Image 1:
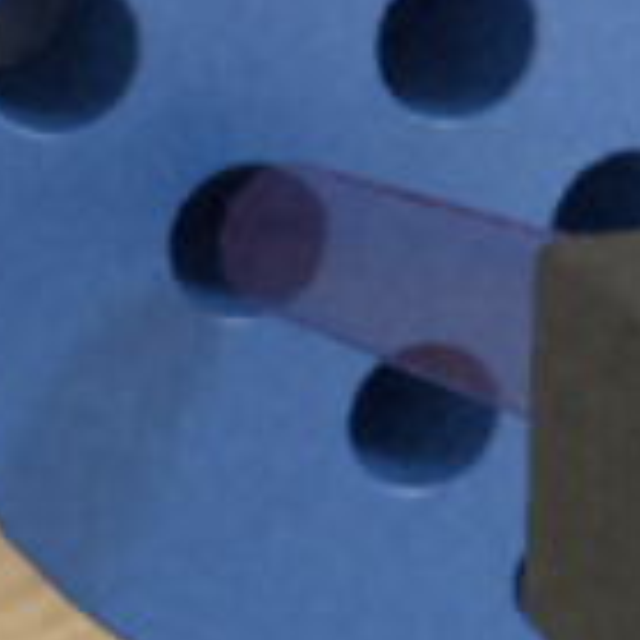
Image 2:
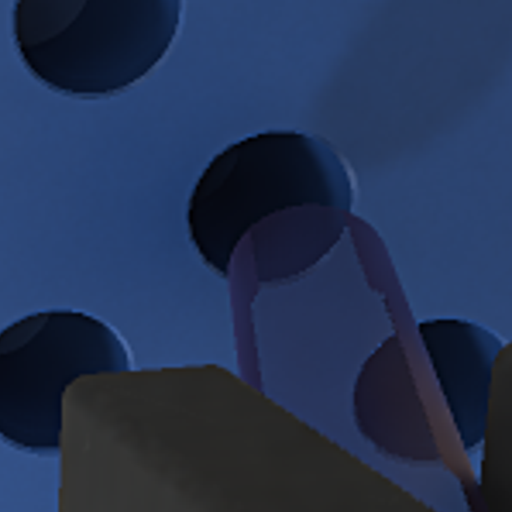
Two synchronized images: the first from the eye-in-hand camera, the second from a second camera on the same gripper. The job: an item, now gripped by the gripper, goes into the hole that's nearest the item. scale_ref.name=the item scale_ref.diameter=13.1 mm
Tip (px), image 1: (279, 234)

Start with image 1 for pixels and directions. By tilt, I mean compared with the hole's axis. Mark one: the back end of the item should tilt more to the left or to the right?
left

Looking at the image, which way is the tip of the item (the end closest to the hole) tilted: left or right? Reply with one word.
left
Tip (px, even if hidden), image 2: (307, 270)
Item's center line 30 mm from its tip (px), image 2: (339, 402)
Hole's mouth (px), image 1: (248, 243)
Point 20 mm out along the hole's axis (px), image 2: (366, 268)
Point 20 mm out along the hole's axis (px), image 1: (331, 320)

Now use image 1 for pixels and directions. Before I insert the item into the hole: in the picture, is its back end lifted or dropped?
Lifted

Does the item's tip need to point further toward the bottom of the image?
No
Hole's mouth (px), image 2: (271, 209)
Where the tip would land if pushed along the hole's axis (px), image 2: (270, 245)
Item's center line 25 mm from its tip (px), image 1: (491, 307)
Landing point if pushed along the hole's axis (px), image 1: (247, 206)

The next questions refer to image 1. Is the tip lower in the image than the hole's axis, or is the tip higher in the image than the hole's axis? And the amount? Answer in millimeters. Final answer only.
Higher, 3.5 mm

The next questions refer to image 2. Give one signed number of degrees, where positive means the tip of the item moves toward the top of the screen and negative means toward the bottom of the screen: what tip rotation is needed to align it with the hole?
-4
